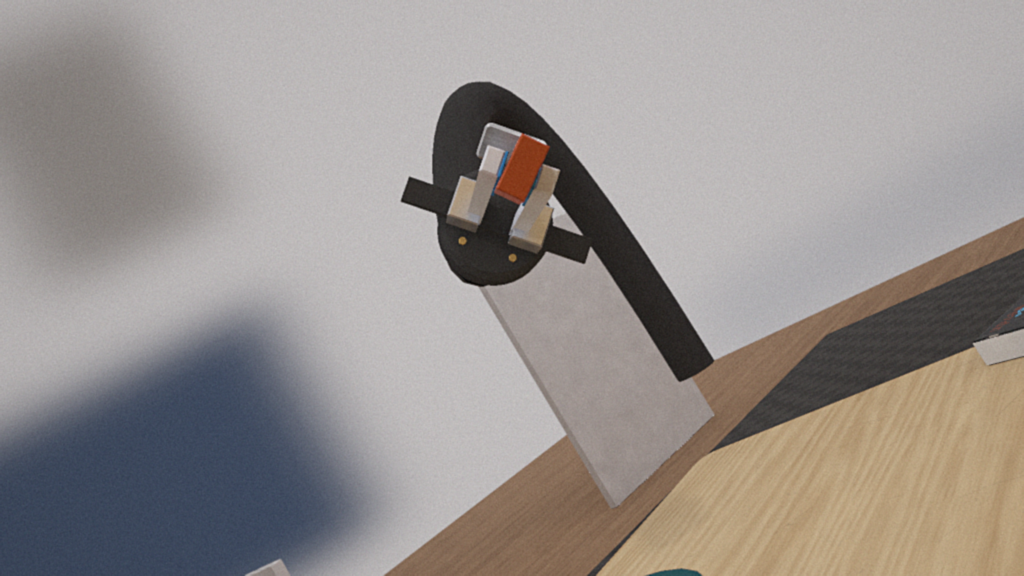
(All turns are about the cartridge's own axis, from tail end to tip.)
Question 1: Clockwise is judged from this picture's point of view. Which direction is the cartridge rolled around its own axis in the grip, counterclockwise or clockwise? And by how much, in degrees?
Clockwise, 6°

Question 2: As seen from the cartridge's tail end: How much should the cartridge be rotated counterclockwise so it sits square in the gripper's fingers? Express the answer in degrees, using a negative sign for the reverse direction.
-6

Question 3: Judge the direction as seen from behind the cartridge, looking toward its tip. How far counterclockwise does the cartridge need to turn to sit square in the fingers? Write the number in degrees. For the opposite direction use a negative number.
-6

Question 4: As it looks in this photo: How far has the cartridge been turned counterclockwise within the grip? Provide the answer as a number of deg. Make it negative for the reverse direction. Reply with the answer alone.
-6
